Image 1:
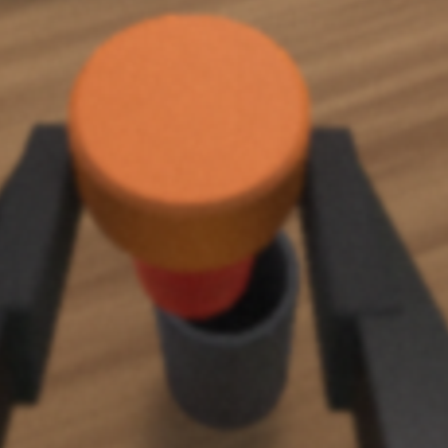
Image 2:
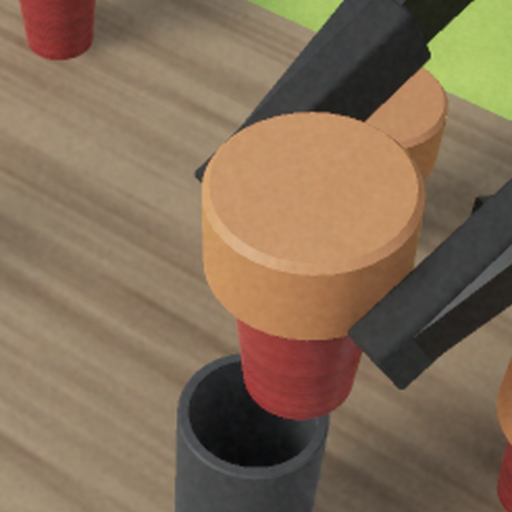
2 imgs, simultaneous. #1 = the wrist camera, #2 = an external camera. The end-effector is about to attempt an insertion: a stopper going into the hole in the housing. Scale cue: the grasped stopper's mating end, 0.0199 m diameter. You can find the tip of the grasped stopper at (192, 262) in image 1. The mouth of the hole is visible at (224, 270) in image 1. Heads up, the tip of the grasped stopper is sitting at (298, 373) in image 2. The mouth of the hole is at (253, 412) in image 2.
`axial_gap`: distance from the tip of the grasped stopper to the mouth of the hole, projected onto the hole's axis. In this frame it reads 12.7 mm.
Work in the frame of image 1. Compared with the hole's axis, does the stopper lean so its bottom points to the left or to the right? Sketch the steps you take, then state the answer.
Bottom at (192, 262)
30 mm back along its center line: (190, 152)
If it were straight, that would be at (183, 160)
The difference has a component of 6.5 px to the right
At about 8.15 px/mm, that's 6.5 / 8.15 = 0.8 mm
Its rear end leans asin(0.8 / 30) = 2° that way, so its bottom points to the left
Final answer: left
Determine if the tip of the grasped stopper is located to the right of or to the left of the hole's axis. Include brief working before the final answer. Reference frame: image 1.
Bottom at (192, 262), hole at (224, 270)
Gap along the axis ≈ 12.7 mm
Pushed straight in, it lands at (195, 296)
Its miss has a component of 30.2 px to the left
Scale that way ≈ 6.32 px/mm
Offset = 30.2 / 6.32 = 4.8 mm
Final answer: left
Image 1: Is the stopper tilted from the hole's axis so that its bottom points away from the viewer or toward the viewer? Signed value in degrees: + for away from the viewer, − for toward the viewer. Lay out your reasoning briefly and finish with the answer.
If it were straight, the stopper would be seen about 24° from end-on
It's seen about 26° from end-on
Its rear end leans 26 - 24 = 2° away from the viewer, so its bottom points toward the viewer
Final answer: -2
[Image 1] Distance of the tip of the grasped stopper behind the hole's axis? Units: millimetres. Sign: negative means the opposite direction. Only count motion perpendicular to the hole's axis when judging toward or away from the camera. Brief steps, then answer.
Image 1: bottom at (192, 262), hole at (224, 270)
Image 2: bottom at (298, 373), hole at (253, 412)
Let g be the gap along the axis, d the offset away from image 1's camera, and s the offset to the right in image 1
s ≈ -4.8 mm
In image 1 it looks 1.2 mm out along the axis: 0.39 g + 0.92 d + 0.04 s = 1.2
In image 2 it looks 6.5 mm out along the axis: 0.56 g - 0.58 d + 0.59 s = 6.5
Solving: g = 12.7 mm, d = -3.9 mm
Final answer: -3.9
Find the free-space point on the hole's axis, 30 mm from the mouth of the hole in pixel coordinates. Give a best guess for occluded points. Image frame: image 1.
(222, 180)
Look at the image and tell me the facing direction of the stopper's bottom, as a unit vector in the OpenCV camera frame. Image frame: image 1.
[0.01, 0.67, 0.74]
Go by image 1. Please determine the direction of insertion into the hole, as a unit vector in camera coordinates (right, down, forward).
[0.03, 0.64, 0.77]
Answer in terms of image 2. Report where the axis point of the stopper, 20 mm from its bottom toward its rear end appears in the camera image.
(305, 289)
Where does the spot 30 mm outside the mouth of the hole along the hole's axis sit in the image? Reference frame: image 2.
(266, 293)
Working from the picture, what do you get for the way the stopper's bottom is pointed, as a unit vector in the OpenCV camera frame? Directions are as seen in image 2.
[0.05, 0.58, 0.82]
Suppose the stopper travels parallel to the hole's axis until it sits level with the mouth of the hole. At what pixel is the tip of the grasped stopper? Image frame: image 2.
(291, 420)
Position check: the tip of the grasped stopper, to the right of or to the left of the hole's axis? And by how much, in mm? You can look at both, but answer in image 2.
6.2 mm right
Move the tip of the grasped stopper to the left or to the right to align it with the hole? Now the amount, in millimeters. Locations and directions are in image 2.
6.2 mm left
